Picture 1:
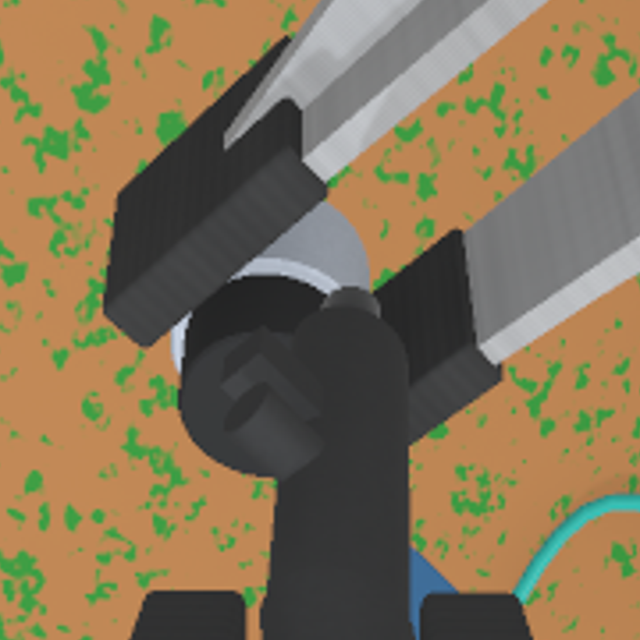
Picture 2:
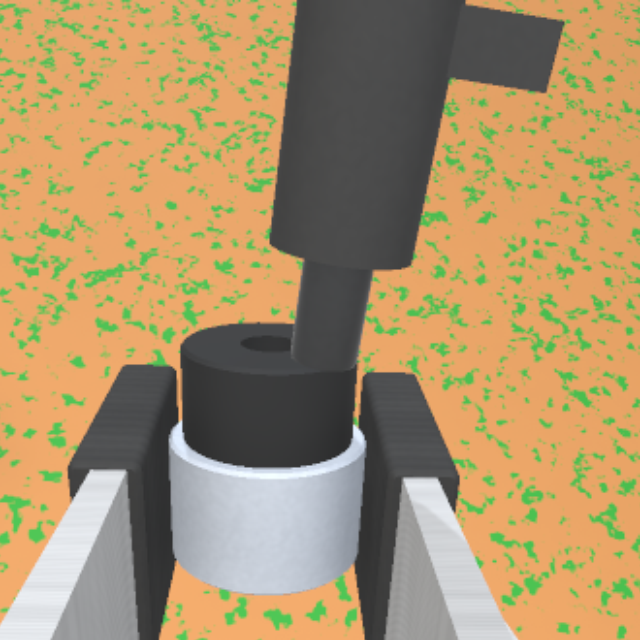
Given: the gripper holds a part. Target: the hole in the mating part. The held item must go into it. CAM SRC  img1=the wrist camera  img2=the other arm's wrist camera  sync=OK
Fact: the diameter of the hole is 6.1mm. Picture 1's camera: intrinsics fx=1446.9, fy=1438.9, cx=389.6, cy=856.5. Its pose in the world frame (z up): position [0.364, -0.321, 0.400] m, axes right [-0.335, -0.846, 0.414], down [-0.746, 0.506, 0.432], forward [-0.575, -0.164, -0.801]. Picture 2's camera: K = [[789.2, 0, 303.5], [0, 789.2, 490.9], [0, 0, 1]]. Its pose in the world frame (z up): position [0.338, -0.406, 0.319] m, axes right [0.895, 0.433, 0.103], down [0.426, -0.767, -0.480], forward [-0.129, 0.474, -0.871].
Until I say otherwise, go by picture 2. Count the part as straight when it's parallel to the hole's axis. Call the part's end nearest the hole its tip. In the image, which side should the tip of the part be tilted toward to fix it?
Right

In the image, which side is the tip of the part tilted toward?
Left

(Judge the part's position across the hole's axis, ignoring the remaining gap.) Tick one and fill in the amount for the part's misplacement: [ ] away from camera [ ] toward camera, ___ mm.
Toward camera, 15.3 mm

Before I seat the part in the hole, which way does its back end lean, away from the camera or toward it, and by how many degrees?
Toward the camera, by 3 degrees.

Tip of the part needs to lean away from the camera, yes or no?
No

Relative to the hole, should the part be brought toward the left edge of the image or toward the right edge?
It should be brought toward the left edge.

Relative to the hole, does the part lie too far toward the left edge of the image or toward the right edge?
It lies too far toward the right edge.
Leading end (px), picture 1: (350, 312)
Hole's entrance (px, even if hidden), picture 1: (267, 410)
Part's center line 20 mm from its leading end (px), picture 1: (346, 430)
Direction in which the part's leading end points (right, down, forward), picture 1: [0.00, -0.75, 0.66]
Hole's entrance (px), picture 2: (270, 343)
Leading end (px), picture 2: (323, 359)
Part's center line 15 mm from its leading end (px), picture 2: (353, 169)
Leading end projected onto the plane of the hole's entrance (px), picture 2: (321, 394)
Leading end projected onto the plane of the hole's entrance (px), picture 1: (350, 293)

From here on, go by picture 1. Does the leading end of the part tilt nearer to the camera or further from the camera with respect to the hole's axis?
Further

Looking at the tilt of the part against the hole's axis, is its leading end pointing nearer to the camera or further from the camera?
Further
